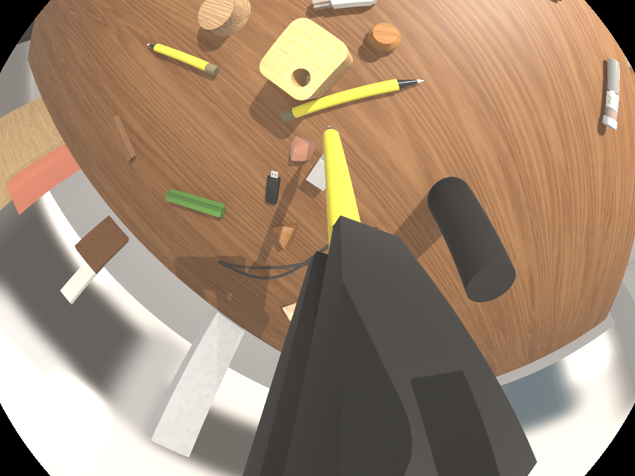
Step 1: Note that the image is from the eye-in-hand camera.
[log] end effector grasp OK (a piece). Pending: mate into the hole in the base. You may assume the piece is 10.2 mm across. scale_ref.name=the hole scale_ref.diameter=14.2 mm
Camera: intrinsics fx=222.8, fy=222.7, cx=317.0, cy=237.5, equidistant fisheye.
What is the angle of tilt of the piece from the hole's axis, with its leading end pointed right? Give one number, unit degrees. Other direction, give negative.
-12.7

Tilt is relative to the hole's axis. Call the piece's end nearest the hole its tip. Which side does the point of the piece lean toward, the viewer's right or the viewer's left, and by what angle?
The viewer's left, 12.7°

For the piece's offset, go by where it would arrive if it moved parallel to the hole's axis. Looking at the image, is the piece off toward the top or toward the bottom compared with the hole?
It's off toward the bottom of the image.

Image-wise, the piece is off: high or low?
Low

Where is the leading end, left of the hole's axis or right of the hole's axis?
Right

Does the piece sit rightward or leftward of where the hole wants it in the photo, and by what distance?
Rightward, 21.0 mm

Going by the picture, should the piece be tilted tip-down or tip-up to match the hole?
tip-down

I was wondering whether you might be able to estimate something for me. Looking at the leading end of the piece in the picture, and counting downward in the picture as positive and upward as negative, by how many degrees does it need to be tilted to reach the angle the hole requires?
+7.4°

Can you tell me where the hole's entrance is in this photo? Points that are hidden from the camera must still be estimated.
(300, 77)

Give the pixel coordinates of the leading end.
(329, 126)

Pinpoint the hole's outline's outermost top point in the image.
(300, 68)

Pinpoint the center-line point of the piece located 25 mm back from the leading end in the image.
(331, 137)

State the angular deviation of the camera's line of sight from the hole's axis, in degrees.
17.1

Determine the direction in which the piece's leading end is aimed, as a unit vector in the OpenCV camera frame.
[0.00, -0.71, 0.71]

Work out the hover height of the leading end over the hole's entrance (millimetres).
3.3

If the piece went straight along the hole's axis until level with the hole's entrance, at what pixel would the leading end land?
(330, 125)
